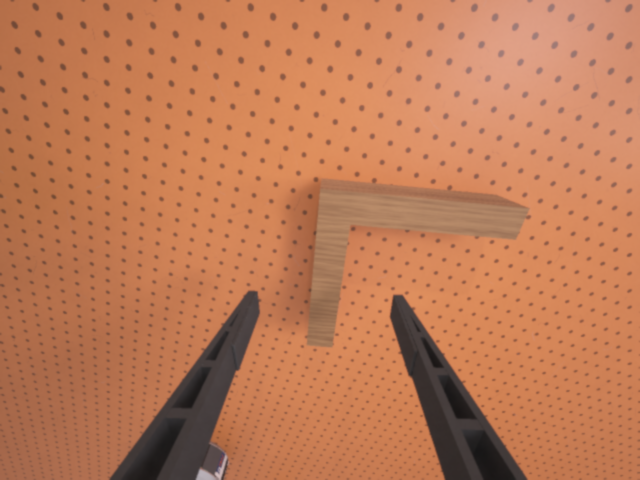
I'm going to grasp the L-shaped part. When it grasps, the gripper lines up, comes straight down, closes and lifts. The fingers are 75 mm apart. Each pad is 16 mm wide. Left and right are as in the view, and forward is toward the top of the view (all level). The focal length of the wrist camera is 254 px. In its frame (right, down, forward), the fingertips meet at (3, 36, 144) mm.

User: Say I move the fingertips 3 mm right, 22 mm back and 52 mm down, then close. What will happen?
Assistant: It's held firmly, and lifts cleanly.

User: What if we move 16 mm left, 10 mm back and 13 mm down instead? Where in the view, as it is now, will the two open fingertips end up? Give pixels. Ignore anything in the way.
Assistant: (240, 301) and (358, 304)

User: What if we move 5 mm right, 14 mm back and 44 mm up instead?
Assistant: (249, 392) and (422, 398)
